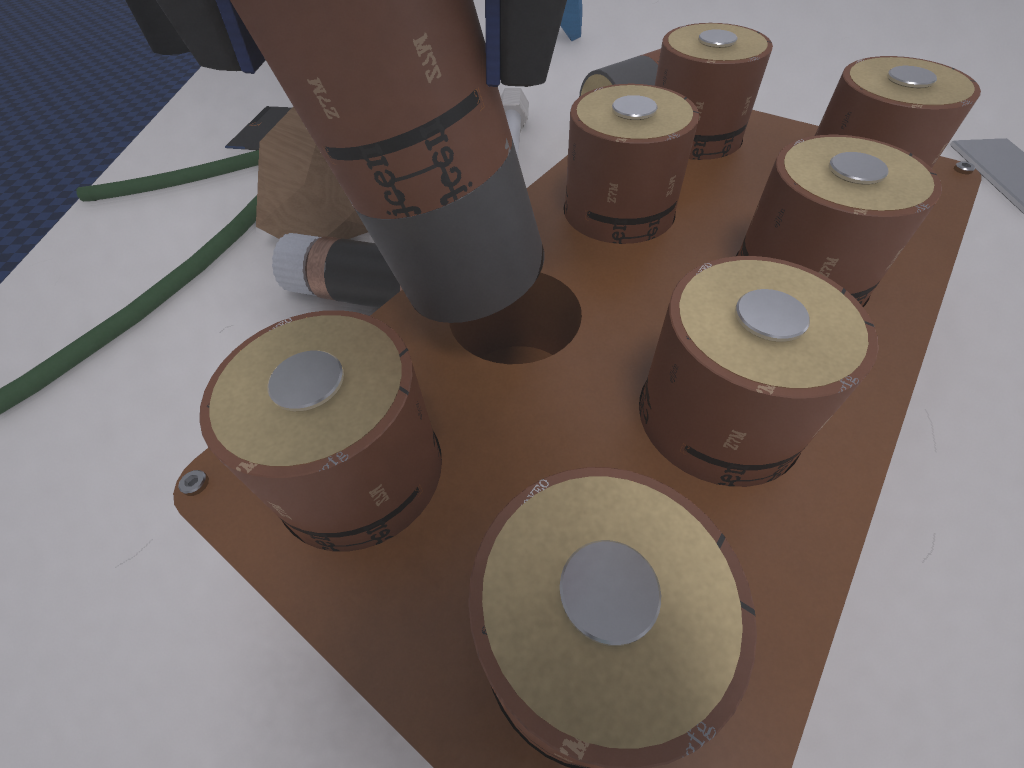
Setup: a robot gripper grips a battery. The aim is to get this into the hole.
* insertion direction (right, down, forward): [0.04, 0.60, 0.80]
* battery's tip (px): [475, 271]
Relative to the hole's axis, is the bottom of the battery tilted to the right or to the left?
right
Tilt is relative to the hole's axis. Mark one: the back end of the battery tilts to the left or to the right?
left
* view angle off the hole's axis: 45°
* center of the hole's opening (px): [515, 313]
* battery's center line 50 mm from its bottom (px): [369, 25]
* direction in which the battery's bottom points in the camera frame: [0.27, 0.59, 0.76]
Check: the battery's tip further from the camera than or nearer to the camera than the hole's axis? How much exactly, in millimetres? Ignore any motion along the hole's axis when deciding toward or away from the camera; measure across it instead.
nearer, 1 mm
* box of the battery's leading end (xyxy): [409, 226, 544, 324]
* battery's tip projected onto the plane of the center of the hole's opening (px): [480, 317]
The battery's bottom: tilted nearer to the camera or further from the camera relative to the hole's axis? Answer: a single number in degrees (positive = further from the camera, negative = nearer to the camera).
-2
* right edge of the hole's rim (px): [580, 307]
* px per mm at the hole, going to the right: 3.9
